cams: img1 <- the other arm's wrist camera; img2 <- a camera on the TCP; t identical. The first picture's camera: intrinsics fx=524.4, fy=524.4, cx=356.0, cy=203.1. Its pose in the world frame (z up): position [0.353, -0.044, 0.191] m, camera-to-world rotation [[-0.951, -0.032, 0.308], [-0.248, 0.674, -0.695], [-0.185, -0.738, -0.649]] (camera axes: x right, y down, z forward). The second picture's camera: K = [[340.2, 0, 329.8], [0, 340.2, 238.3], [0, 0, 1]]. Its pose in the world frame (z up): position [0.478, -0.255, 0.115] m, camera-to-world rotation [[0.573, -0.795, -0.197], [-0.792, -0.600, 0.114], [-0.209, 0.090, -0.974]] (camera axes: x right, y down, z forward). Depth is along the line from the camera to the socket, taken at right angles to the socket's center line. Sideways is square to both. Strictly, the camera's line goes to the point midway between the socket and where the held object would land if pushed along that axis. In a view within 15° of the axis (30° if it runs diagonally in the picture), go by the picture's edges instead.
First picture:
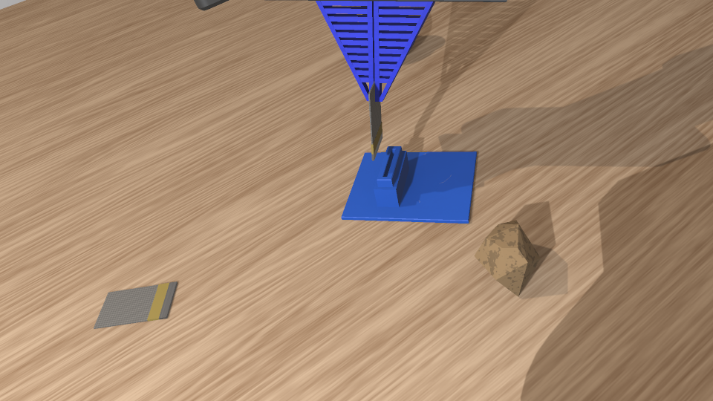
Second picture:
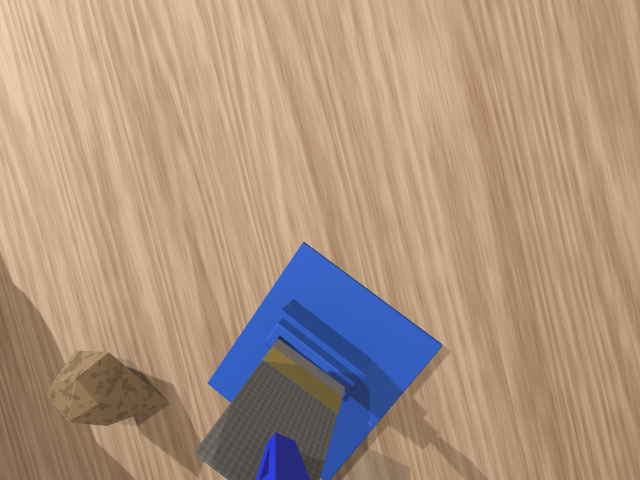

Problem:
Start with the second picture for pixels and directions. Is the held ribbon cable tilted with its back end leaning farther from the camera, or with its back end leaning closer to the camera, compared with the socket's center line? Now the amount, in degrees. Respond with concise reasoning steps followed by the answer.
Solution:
Tip at (310, 364)
30 mm back along its center line: (267, 453)
If it were straight, that would be at (267, 435)
The difference has a component of 15.1 px farther from the camera
At about 4.6 px/mm, that's 15.1 / 4.6 = 3.3 mm
Its back end leans asin(3.3 / 30) = 6° that way, so its tip points closer to the camera
Final answer: farther, 6°
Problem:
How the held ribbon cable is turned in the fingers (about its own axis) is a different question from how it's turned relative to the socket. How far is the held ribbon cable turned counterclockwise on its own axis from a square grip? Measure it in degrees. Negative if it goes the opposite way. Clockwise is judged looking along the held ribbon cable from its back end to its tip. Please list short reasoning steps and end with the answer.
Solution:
Across its tip, its midline runs from (276, 339) to (344, 388)
Square in the fingers, that would run from (276, 339) to (344, 388)
So it's rolled about 0°
Final answer: 0
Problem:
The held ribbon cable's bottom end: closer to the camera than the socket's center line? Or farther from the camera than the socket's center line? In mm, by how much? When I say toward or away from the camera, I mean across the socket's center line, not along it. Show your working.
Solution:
The second picture: tip at (310, 364), socket at (308, 363)
The first picture: tip at (377, 148), socket at (389, 162)
Let g be the gap along the axis, d the offset away from the second picture's camera, and s the offset to the right in the second picture
s ≈ 0.6 mm
In the second picture it looks 0.0 mm out along the axis: 0.49 g + 0.87 d = 0.0
In the first picture it looks 8.2 mm out along the axis: 0.8 g - 0.12 d + 0.59 s = 8.2
Solving: g = 9.0 mm, d = -5.1 mm
Final answer: closer, 5.1 mm
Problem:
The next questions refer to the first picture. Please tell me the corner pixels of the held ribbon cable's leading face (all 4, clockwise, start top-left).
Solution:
(380, 137), (382, 137), (374, 160), (371, 160)
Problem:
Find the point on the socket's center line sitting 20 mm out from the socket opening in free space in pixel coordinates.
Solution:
(383, 131)
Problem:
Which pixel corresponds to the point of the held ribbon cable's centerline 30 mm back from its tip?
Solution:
(374, 98)
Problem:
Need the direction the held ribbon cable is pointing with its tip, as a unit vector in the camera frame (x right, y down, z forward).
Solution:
[0.07, 0.77, 0.63]
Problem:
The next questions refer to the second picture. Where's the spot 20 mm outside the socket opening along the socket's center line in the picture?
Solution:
(286, 399)
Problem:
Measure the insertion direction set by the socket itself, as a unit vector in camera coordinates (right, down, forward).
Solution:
[0.21, -0.09, 0.97]
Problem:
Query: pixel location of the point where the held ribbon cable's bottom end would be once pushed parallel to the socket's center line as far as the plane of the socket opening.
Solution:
(318, 350)
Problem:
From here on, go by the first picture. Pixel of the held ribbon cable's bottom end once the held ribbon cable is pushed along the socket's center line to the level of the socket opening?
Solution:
(380, 162)
